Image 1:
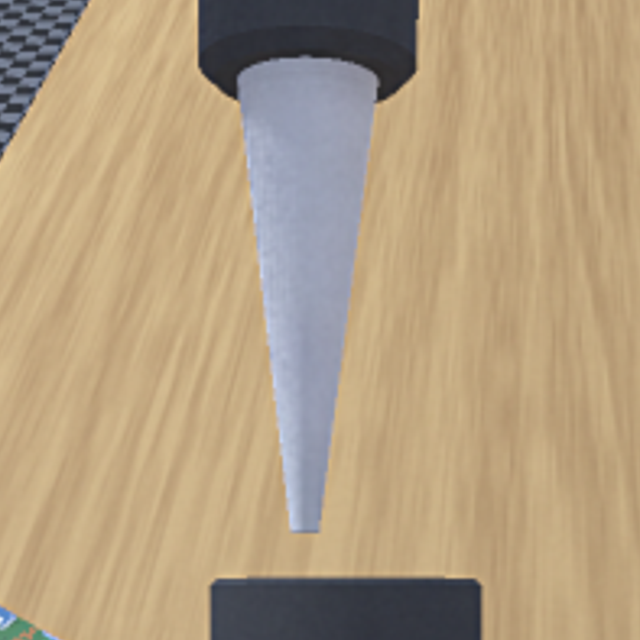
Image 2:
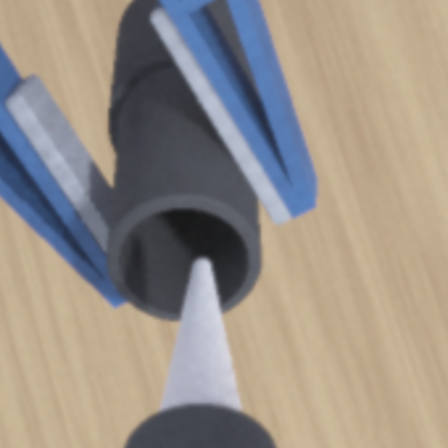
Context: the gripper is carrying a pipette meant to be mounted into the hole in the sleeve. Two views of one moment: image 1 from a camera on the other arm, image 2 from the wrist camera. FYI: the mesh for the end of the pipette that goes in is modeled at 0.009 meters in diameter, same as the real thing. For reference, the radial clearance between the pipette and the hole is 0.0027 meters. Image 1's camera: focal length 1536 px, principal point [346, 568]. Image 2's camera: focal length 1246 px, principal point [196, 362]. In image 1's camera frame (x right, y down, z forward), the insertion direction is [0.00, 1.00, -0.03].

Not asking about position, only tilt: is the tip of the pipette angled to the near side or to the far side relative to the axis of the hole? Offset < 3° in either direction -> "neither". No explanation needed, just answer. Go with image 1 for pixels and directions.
neither

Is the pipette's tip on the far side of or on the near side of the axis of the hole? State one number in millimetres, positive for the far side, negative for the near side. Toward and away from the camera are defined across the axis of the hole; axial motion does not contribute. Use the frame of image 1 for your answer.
0

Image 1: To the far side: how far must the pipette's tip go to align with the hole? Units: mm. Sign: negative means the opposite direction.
0
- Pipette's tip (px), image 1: [305, 532]
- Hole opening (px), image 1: [346, 579]
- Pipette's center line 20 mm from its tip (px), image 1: [307, 220]
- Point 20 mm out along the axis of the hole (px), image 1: [346, 268]
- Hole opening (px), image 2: [184, 263]
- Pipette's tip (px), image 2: [201, 265]
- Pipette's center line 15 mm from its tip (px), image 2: [201, 354]
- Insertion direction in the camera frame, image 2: [0.00, -0.65, 0.76]
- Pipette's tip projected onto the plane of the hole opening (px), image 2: [201, 249]
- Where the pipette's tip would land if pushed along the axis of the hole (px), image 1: [305, 579]
